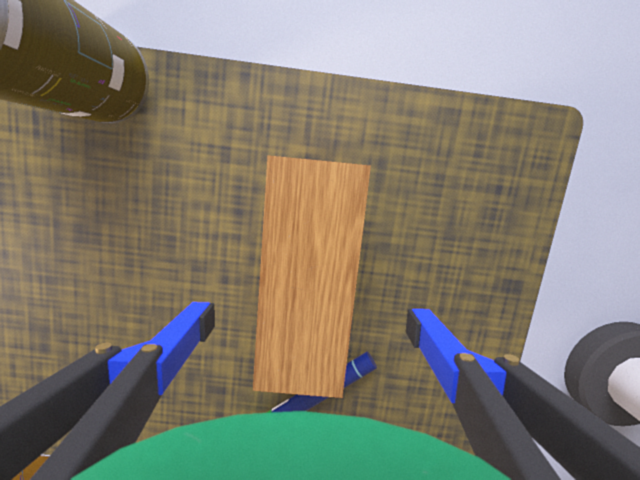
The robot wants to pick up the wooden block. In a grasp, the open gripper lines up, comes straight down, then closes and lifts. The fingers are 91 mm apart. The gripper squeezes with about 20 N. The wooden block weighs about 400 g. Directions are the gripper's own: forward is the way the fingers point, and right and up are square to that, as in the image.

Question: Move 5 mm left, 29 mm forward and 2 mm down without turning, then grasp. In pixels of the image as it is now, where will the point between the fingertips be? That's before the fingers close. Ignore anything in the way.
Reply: [303, 298]

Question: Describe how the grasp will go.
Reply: The fingers miss it, and close on air.
